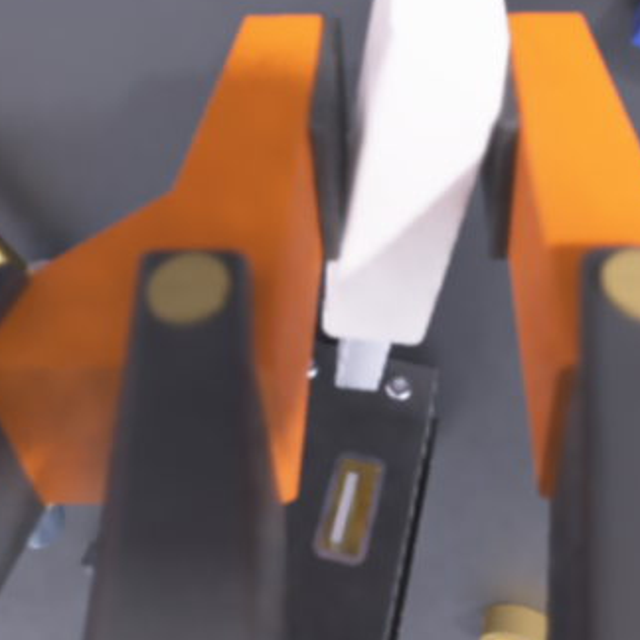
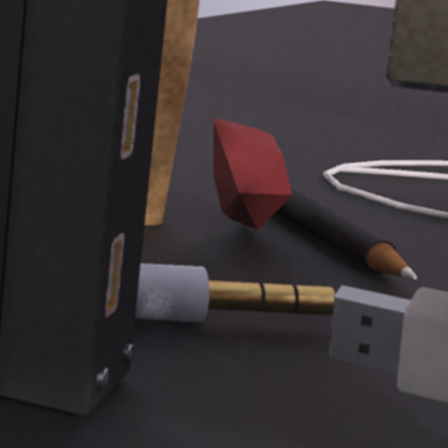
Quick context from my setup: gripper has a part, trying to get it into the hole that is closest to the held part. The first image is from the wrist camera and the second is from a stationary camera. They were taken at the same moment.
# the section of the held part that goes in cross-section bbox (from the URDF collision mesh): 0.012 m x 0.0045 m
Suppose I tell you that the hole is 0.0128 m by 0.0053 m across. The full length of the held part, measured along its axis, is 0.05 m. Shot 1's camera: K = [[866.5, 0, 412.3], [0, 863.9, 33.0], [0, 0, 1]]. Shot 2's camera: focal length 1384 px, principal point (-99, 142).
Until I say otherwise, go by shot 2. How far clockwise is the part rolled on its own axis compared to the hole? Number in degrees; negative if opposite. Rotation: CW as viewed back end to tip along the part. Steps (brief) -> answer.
Across its tip, its midline runs from (332, 351) to (337, 290)
Matched to the hole, that would run from (330, 354) to (339, 287)
So it's rolled about 12° counterclockwise
=> -12

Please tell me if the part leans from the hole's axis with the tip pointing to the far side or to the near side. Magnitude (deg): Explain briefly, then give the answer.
If it were straight, the part would be seen about 83° from end-on
It's seen about 78° from end-on
Its back end leans 83 - 78 = 5° to the near side, so its tip points to the far side
=> Far side, 5°

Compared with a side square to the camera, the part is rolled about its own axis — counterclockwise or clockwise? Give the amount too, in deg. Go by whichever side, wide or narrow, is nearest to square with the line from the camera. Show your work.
Across its tip, its midline runs from (332, 351) to (337, 290)
Square to the camera, that would run from (327, 355) to (342, 286)
So it's rolled about 29° counterclockwise
=> Counterclockwise, 29°

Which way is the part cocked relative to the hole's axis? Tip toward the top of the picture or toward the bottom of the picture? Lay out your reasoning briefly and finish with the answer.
Tip at (335, 321)
10 mm back along its center line: (395, 335)
If it were straight, that would be at (396, 333)
The difference has a component of 2.2 px toward the bottom of the picture
At about 6.01 px/mm, that's 2.2 / 6.01 = 0.4 mm
Its back end leans asin(0.4 / 10) = 2° that way, so its tip points toward the top of the picture
=> Up

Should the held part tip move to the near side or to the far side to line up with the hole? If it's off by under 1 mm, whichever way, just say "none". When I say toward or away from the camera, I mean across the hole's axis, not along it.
none
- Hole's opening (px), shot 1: (350, 505)
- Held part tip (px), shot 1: (359, 340)
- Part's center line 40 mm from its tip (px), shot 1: (423, 84)
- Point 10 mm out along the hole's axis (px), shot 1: (352, 470)
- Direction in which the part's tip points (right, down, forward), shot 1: [-0.18, 0.77, 0.61]
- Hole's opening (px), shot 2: (114, 274)
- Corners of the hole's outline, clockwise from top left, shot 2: (113, 244), (122, 238), (115, 304), (106, 312)
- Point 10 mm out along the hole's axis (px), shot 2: (168, 285)
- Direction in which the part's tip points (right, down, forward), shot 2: [-0.84, -0.17, 0.51]
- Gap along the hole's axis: 39.1 mm
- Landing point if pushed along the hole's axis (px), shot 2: (114, 278)
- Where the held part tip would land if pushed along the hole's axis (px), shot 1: (349, 499)

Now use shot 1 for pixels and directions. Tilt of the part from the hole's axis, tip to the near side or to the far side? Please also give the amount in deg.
Far side, 1°

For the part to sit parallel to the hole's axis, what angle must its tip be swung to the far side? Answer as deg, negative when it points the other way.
-1
